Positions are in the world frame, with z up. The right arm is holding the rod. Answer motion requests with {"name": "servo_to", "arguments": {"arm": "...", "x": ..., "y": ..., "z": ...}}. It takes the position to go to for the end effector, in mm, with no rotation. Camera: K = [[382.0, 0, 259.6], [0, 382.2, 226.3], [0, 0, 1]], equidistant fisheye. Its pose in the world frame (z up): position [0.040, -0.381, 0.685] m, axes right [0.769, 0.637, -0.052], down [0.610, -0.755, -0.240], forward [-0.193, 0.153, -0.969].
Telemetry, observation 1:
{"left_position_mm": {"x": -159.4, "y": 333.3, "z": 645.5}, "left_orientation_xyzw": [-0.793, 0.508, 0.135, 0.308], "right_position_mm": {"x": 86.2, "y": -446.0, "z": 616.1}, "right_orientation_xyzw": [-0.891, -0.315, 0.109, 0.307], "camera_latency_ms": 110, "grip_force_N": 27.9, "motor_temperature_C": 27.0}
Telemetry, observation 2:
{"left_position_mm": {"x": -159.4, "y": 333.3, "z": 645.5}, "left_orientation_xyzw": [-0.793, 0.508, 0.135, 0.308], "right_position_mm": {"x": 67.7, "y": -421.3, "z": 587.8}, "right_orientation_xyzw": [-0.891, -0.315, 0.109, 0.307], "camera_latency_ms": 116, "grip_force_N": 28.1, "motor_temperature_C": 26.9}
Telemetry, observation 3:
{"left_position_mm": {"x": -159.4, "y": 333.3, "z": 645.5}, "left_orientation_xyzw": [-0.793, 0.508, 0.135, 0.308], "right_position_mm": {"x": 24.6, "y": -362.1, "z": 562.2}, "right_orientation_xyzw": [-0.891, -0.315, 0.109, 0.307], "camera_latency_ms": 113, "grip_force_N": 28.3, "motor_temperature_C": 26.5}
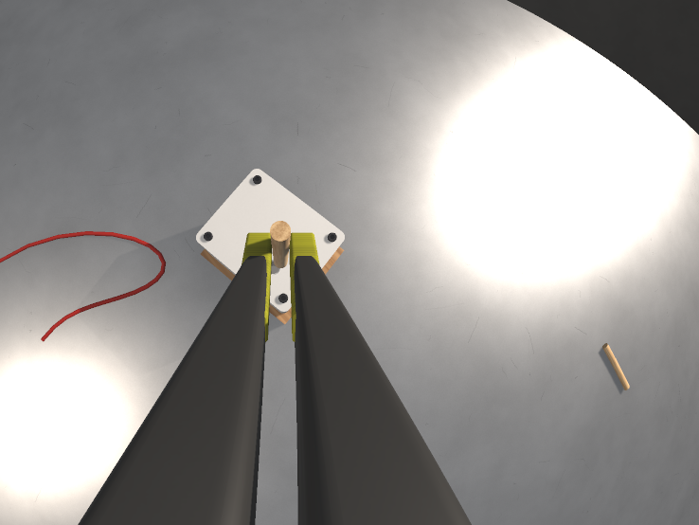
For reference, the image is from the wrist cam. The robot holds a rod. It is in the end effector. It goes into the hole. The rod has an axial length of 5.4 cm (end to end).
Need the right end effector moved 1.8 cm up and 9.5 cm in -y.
{"name": "servo_to", "arguments": {"arm": "right", "x": 24.6, "y": -457.1, "z": 580.2}}
